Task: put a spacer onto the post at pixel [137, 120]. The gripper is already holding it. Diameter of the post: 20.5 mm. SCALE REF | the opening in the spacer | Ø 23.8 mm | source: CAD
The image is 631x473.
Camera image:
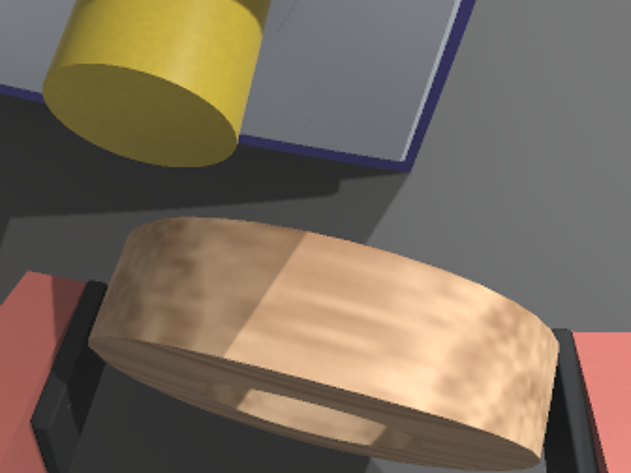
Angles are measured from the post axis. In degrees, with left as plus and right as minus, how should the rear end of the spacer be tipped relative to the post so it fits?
-6°

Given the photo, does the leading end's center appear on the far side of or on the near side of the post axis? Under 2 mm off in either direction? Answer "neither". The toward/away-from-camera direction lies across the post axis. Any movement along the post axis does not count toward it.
Far side

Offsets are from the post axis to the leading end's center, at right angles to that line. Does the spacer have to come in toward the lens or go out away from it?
in

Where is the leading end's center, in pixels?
(337, 314)

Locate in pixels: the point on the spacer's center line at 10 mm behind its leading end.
(314, 401)

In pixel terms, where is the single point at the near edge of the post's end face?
(134, 69)

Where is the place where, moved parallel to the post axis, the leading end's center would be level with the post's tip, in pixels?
(352, 214)

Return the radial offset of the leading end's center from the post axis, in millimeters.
27.1
